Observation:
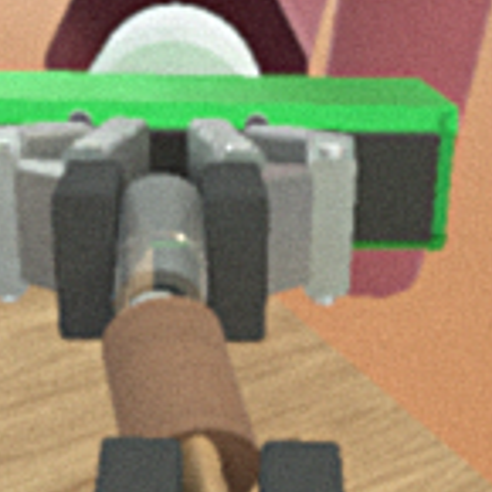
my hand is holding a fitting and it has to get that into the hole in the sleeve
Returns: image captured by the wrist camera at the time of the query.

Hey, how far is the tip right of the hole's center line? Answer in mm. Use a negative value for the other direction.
-0.9

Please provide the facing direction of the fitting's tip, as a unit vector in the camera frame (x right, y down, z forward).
[-0.23, -0.76, 0.60]

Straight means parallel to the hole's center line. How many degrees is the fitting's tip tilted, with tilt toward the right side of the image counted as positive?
-11°

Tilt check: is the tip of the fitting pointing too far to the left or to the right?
left

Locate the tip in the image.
(154, 312)

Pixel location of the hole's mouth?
(160, 307)

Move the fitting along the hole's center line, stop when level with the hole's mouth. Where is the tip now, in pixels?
(154, 293)

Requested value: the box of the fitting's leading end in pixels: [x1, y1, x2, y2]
[125, 289, 182, 334]

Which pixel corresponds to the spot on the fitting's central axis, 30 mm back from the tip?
(194, 470)

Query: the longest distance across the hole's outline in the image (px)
62 px

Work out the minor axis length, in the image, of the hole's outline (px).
48 px

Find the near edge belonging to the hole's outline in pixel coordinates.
(161, 282)

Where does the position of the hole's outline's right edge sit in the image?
(191, 309)

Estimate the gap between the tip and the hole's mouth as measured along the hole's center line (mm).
4.2 mm

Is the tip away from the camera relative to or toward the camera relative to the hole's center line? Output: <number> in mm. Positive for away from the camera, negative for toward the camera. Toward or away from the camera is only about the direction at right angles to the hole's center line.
-2.5
